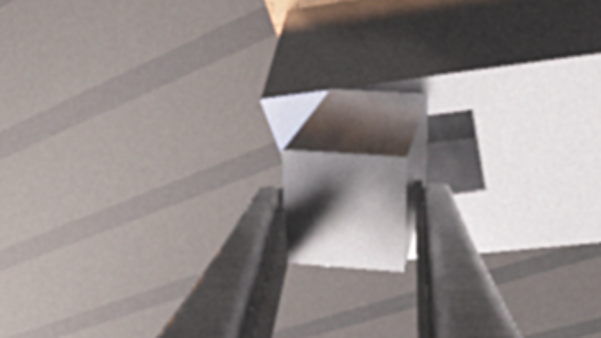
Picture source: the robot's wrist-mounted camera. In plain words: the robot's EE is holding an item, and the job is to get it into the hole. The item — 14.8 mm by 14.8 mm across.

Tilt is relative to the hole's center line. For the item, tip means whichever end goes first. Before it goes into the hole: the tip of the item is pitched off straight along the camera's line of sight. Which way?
Away from the lens
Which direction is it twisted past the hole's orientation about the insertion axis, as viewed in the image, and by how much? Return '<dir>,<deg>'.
clockwise,10.3
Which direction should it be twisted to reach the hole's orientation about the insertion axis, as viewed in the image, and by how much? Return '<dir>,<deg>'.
counterclockwise,10.3
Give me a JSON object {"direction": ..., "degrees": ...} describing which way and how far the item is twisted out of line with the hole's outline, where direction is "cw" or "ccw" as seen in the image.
{"direction": "cw", "degrees": 10.3}
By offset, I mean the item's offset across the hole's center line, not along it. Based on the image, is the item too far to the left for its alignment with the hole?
Yes
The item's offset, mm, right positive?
-7.6 mm
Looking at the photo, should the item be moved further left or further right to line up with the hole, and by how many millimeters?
Further right, 7.6 mm
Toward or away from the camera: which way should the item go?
Away from the camera
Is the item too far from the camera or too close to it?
Too close to the camera, by 6.3 mm.
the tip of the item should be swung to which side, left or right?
left
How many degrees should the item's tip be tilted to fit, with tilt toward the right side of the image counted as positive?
-5.5°
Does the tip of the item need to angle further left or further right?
Further left
